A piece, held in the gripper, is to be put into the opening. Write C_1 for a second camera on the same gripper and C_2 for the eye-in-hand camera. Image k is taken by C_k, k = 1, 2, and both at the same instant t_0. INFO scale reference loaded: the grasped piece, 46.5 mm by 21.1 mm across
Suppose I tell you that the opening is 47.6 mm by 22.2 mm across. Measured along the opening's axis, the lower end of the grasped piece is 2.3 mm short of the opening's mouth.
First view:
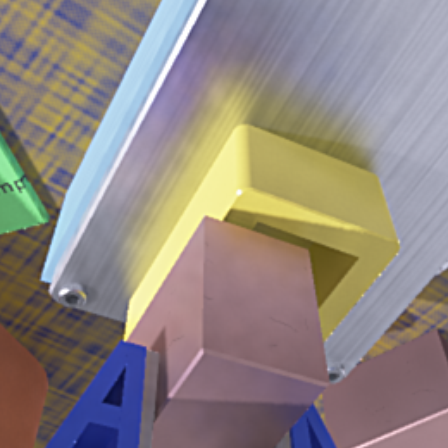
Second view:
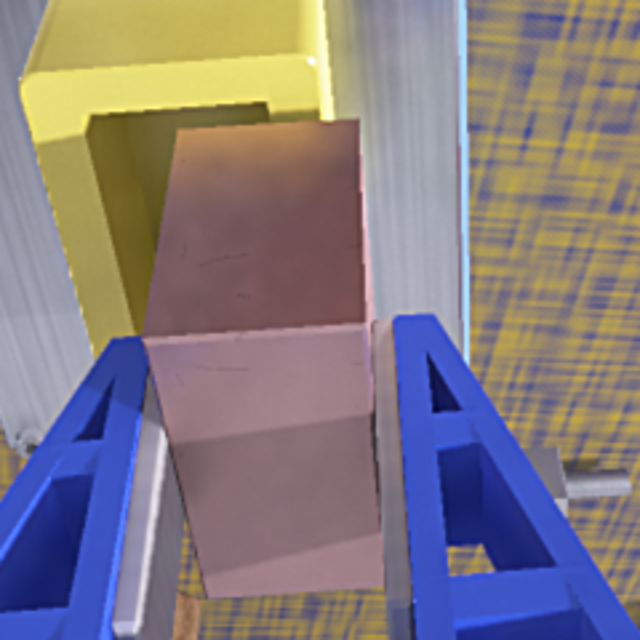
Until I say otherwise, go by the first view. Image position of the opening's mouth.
(252, 318)
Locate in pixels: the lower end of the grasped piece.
(202, 310)
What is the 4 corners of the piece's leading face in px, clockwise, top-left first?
(205, 215), (304, 248), (200, 390), (110, 367)
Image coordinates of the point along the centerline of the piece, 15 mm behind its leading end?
(201, 383)
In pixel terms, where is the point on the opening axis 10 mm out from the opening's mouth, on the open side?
(254, 362)
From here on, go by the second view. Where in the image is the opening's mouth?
(200, 245)
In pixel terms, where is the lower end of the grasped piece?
(286, 255)
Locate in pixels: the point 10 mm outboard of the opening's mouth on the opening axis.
(192, 314)
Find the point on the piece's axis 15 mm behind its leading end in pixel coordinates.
(282, 367)
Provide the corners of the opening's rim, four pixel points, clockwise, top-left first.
(79, 114), (267, 100), (301, 354), (143, 367)
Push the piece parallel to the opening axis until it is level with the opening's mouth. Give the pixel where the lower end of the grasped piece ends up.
(287, 240)
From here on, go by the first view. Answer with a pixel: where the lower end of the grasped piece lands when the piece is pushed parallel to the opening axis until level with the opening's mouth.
(203, 301)
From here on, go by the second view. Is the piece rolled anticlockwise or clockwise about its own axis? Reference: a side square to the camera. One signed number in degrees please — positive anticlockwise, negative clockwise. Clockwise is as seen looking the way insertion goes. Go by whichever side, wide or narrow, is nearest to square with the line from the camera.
7
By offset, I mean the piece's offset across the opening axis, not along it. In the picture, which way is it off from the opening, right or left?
right
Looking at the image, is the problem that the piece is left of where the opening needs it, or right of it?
It's right of it.
